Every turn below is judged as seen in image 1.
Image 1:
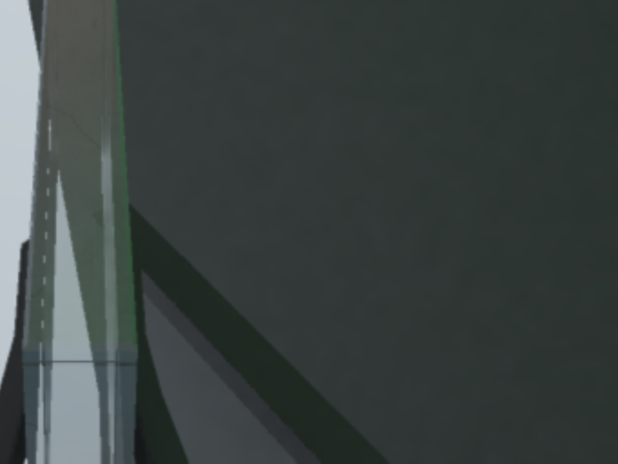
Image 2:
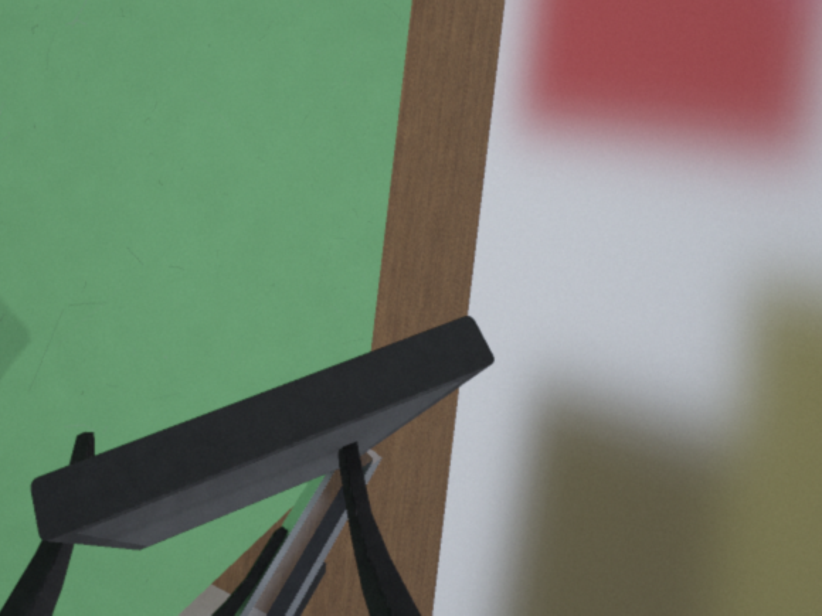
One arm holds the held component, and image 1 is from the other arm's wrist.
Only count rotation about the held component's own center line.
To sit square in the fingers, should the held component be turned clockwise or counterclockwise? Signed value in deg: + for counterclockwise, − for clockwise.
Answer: 20.5
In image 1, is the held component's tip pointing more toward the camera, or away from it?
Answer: toward
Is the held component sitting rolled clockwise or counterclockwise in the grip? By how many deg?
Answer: clockwise, 20.5°
